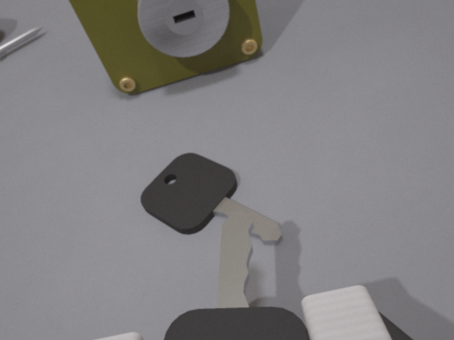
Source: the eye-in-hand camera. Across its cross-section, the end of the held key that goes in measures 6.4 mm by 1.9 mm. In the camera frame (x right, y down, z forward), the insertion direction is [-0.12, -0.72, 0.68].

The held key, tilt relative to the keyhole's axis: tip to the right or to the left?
right
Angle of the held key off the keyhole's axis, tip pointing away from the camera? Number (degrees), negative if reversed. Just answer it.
-2
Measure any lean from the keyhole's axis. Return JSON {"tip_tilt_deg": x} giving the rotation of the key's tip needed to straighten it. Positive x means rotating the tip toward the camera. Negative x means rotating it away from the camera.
{"tip_tilt_deg": -2}
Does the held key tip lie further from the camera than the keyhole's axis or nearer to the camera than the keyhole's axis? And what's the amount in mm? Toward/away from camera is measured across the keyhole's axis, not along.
4.6 mm further
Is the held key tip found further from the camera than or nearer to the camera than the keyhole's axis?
further
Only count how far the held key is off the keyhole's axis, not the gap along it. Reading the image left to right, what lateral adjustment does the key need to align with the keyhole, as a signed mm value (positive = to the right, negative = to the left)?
-3.8 mm
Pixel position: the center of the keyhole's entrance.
(184, 16)
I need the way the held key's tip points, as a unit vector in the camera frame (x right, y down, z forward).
[0.08, -0.77, 0.64]
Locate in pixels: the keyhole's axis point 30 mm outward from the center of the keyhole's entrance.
(193, 67)
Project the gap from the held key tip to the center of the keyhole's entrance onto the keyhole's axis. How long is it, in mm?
78.5 mm
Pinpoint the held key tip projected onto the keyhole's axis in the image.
(217, 202)
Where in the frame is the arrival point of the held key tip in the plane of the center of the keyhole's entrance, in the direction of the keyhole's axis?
(198, 27)
